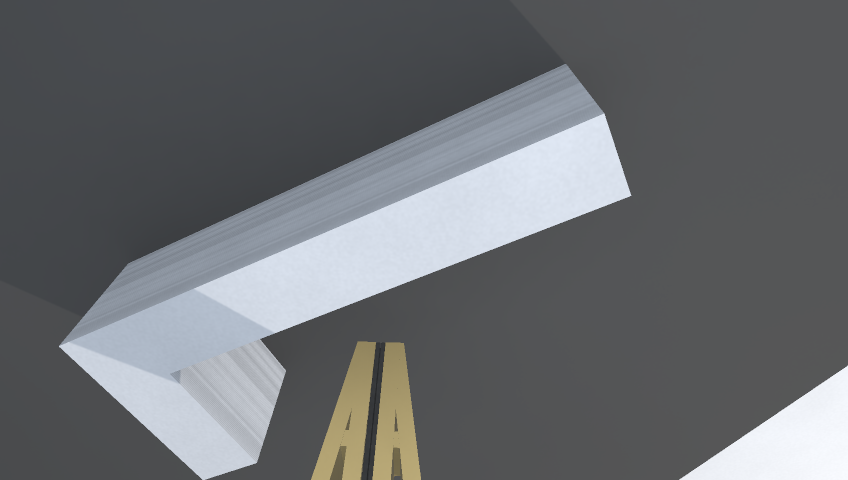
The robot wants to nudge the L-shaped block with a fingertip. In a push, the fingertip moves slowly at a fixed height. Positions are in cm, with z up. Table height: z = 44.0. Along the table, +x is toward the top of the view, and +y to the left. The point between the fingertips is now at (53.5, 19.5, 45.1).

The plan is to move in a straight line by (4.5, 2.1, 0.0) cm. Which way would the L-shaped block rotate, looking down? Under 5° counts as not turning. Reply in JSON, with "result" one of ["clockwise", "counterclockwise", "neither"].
{"result": "counterclockwise"}

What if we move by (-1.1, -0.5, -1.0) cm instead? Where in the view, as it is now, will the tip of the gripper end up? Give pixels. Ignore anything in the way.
(404, 361)

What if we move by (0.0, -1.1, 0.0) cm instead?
(428, 356)

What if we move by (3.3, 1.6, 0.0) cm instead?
(297, 234)

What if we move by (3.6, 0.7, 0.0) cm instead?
(339, 225)

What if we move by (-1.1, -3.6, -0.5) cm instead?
(525, 377)
